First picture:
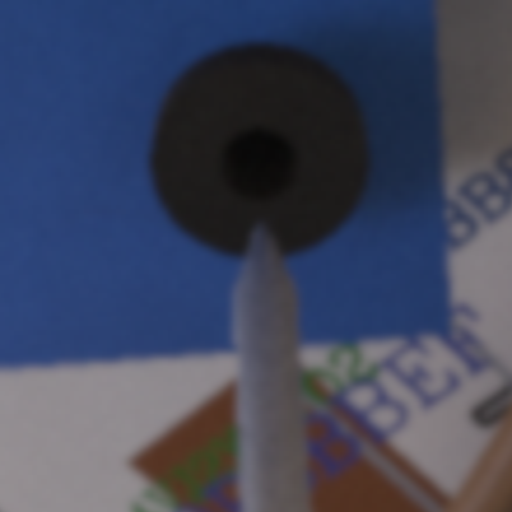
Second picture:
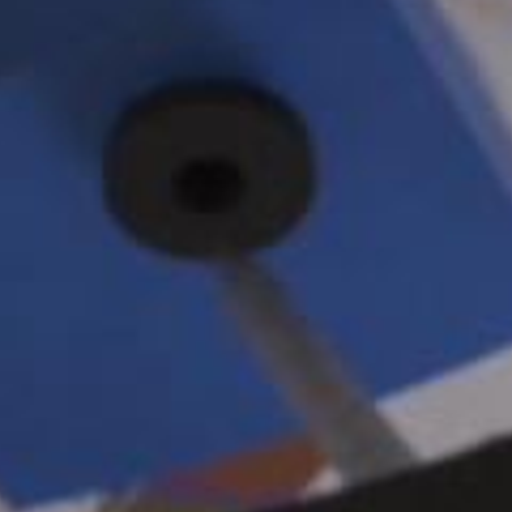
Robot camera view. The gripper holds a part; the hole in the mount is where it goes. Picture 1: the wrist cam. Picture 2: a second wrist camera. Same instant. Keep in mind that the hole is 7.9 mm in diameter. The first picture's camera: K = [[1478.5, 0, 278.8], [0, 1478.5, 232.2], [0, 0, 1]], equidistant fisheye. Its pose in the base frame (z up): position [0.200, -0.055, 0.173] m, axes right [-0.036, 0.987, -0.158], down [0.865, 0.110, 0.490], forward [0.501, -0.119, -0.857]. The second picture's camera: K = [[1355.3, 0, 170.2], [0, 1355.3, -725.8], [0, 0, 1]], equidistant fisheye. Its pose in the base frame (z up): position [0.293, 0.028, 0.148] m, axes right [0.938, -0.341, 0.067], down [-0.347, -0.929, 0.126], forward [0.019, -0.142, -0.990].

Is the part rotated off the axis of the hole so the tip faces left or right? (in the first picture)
Left
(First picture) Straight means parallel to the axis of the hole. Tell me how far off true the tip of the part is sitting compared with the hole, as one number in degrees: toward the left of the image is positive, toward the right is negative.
4°
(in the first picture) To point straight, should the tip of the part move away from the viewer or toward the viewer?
away
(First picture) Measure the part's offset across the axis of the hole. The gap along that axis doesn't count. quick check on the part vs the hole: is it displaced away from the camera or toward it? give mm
away from the camera, 0.8 mm
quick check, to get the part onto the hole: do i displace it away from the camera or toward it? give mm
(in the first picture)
toward the camera, 0.8 mm
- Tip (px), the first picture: (262, 224)
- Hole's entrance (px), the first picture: (259, 164)
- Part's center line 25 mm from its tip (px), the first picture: (273, 450)
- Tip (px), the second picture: (217, 245)
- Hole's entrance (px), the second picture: (209, 186)
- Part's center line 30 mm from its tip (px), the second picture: (339, 415)
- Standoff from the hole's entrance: 10.7 mm
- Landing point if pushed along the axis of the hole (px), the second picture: (215, 181)
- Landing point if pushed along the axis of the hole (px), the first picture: (264, 172)
